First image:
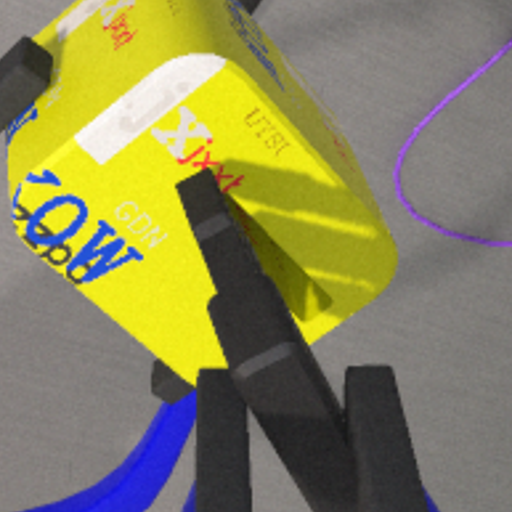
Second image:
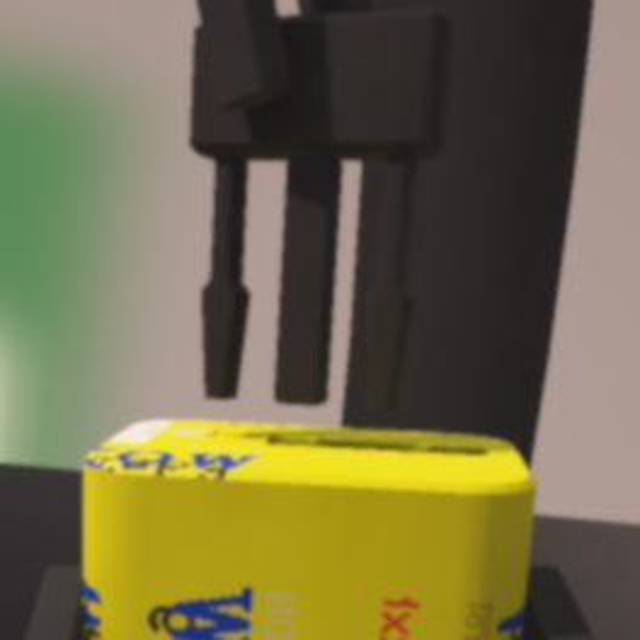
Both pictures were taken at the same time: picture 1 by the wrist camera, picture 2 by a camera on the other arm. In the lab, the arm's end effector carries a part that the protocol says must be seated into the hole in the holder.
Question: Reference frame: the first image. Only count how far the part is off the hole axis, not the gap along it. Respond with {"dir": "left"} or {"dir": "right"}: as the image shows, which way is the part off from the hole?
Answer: {"dir": "left"}

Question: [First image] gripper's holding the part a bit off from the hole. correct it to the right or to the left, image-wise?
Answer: to the right

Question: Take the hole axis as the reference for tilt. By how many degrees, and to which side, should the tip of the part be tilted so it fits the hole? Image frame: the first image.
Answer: 4° to the right

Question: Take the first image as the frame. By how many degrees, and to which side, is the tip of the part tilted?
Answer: 4° to the left

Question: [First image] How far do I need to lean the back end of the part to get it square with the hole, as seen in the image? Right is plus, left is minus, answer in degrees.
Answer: -4°

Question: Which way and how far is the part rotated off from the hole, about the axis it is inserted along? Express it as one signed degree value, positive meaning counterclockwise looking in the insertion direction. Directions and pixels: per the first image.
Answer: -14°

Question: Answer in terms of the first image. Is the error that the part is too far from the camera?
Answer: No

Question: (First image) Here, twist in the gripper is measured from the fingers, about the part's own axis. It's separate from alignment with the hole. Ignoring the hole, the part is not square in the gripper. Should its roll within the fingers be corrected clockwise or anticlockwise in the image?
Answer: Clockwise

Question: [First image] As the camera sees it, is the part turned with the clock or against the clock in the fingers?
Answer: against

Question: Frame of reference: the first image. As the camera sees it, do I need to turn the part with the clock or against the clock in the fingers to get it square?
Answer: with
